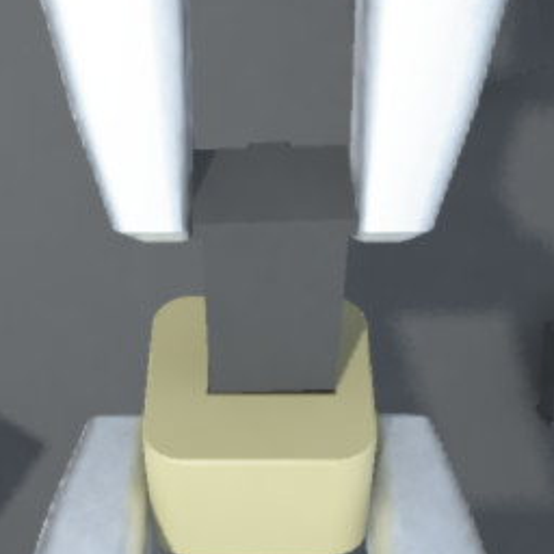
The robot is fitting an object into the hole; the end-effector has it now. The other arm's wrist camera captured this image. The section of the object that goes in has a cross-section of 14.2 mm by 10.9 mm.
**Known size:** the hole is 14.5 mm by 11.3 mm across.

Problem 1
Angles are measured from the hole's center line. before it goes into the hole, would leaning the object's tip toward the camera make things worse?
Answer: no
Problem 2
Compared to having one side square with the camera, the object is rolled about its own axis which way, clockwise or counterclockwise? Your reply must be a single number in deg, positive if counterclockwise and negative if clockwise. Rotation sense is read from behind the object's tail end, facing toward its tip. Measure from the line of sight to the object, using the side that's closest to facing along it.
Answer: 4
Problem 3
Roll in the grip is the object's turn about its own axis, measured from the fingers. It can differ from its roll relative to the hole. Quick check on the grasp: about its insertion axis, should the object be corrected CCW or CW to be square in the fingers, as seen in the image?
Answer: CW
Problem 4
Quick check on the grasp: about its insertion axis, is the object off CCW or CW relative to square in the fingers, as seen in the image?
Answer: CCW
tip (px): (270, 357)
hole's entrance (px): (271, 360)
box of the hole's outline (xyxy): [206, 328, 336, 394]
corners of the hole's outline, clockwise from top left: (209, 328), (332, 328), (336, 394), (206, 394)
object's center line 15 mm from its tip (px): (271, 257)
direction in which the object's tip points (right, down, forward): [0.00, 0.59, 0.80]
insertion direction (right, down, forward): [0.00, 0.66, 0.75]
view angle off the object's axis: 44°
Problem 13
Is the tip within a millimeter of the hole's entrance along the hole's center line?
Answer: yes
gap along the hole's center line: 1 mm
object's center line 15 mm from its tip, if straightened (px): (271, 250)
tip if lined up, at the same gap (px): (271, 357)
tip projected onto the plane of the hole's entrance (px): (270, 361)
